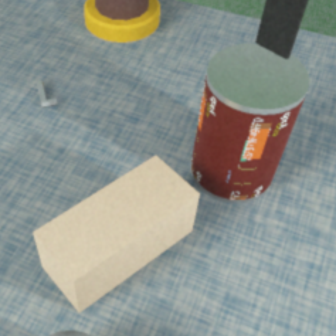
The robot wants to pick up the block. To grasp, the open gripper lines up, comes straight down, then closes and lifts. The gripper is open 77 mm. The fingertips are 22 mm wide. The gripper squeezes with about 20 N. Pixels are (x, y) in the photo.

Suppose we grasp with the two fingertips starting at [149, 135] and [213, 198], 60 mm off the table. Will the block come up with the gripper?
No
